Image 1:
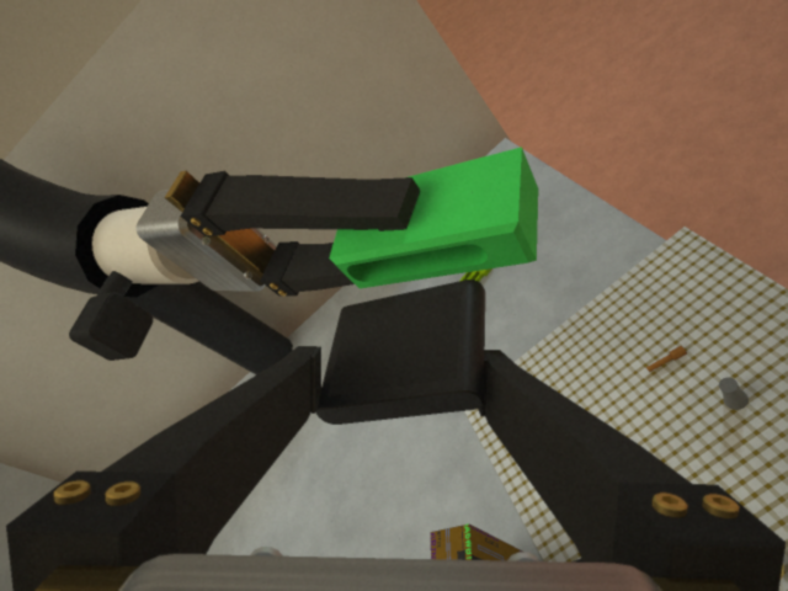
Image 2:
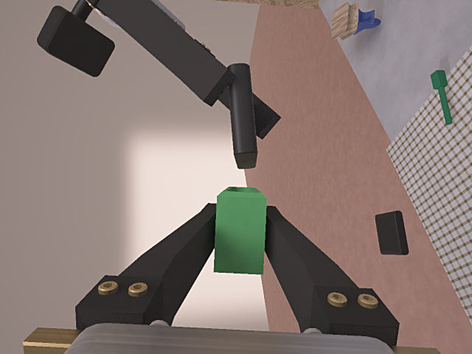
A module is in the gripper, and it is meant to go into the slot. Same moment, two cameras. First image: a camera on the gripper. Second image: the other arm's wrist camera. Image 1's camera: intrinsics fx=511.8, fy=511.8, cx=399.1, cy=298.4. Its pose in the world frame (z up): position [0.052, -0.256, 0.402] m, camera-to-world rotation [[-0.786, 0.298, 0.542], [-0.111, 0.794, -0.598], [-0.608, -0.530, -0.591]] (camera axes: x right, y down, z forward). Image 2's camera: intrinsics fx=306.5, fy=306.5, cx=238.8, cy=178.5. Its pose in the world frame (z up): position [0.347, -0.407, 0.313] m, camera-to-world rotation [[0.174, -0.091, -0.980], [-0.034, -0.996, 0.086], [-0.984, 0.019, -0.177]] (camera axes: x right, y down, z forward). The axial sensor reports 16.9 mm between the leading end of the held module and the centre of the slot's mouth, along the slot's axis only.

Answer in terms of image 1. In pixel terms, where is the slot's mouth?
(413, 264)

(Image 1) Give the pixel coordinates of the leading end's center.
(409, 302)

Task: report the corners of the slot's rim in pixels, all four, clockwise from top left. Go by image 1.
(342, 266), (479, 242), (491, 262), (358, 283)

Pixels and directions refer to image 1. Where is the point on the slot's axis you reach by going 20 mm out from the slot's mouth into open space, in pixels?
(406, 305)

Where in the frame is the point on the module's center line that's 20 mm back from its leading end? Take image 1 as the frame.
(404, 342)

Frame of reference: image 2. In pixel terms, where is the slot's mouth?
(240, 189)

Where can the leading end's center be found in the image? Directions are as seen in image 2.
(246, 162)

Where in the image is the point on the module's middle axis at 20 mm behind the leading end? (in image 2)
(243, 130)

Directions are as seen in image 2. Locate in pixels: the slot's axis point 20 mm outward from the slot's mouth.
(242, 157)

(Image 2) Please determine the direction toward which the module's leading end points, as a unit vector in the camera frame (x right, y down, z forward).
[0.08, 0.99, -0.10]

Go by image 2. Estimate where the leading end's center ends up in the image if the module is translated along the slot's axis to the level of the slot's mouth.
(245, 189)

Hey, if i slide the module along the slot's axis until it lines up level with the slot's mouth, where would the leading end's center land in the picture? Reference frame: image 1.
(415, 268)

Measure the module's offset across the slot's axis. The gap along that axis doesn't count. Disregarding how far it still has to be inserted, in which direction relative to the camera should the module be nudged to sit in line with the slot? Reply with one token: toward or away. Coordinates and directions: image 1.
toward

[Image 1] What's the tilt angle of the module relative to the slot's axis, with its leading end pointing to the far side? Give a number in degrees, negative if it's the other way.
10

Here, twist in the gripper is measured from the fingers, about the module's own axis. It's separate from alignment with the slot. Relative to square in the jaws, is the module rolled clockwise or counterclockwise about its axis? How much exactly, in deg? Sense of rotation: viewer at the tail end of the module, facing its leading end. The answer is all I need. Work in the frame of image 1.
26° counterclockwise
